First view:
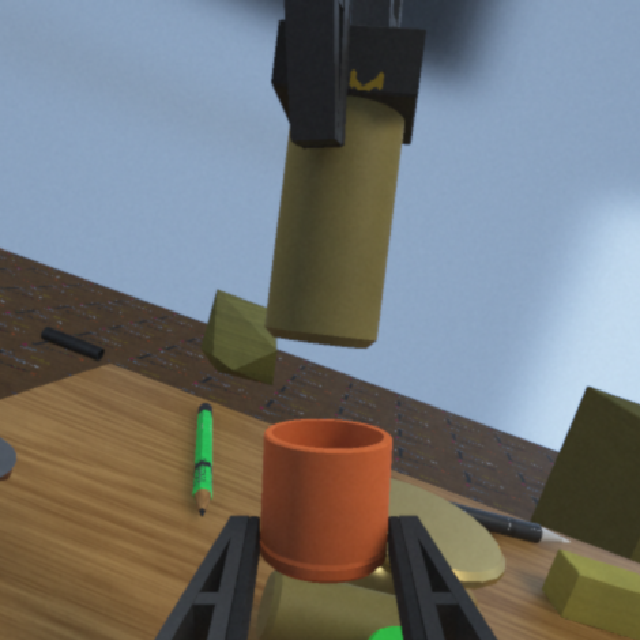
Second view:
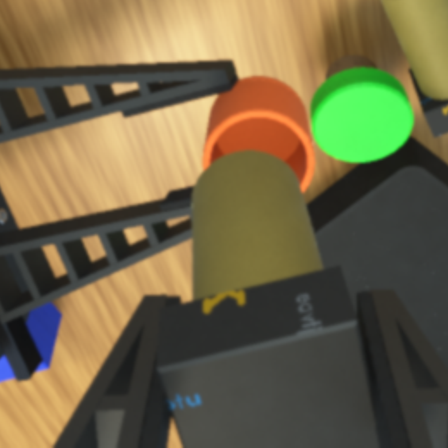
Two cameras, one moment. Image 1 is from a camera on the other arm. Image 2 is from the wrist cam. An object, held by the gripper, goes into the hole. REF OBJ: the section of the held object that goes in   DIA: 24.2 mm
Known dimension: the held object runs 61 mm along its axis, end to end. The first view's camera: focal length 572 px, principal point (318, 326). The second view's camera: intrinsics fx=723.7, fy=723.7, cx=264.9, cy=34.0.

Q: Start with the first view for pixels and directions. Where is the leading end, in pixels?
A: (319, 342)
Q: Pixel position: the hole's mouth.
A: (327, 433)
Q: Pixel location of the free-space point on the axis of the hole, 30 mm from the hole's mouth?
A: (333, 296)
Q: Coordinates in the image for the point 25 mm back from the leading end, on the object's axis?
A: (334, 226)
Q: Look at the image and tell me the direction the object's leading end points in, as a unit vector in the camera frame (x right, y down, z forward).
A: [-0.13, 0.99, 0.00]
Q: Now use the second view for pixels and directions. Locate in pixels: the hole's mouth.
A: (258, 162)
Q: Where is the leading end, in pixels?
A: (246, 194)
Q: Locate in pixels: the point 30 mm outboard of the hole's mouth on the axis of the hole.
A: (259, 225)
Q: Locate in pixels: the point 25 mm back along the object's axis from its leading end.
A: (256, 264)
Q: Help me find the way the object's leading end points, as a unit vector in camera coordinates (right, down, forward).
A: [-0.10, -0.32, 0.94]
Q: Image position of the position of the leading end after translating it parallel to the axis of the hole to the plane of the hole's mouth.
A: (247, 156)
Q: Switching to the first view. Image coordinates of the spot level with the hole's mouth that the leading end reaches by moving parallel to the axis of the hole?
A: (315, 435)
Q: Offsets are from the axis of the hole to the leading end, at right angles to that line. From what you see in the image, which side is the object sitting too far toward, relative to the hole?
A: The left
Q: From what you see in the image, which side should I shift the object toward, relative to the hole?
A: The right
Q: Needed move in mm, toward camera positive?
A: -2 mm
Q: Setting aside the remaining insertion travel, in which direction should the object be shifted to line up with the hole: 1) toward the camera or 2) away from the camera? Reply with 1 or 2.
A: 2
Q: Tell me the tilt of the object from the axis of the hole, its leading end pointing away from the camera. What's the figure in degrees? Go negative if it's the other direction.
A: -3
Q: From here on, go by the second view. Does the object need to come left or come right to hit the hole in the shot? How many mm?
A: Right, 3 mm
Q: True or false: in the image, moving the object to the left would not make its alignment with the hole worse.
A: False
